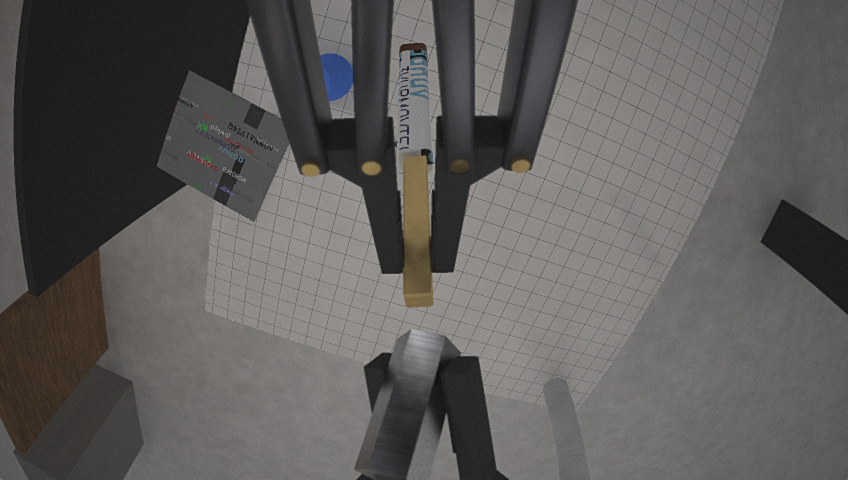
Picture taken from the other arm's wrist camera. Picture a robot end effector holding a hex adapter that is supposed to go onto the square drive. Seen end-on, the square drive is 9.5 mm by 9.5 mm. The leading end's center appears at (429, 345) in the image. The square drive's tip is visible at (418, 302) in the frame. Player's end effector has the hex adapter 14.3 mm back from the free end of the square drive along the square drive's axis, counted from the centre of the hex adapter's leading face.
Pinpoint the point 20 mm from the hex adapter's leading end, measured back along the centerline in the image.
(412, 401)
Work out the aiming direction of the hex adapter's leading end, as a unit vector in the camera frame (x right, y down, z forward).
[0.25, -0.74, 0.63]
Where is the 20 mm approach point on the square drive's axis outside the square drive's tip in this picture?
(420, 359)
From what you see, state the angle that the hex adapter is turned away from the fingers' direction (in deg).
53 deg
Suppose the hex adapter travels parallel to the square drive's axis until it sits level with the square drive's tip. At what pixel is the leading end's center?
(427, 305)
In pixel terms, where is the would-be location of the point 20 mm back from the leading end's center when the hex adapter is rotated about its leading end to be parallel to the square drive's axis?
(431, 404)
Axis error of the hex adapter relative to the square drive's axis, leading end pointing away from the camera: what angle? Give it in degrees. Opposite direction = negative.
6
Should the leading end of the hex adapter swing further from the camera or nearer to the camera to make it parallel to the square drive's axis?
nearer
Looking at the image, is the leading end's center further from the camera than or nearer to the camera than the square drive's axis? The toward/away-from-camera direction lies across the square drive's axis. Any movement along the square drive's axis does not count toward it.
further
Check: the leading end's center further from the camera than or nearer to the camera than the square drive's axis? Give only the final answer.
further
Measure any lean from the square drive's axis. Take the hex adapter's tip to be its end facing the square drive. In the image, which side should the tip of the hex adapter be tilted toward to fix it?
Left
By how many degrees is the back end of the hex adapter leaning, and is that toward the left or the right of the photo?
16°, toward the left.
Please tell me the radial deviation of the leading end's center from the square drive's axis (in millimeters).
4.1 mm
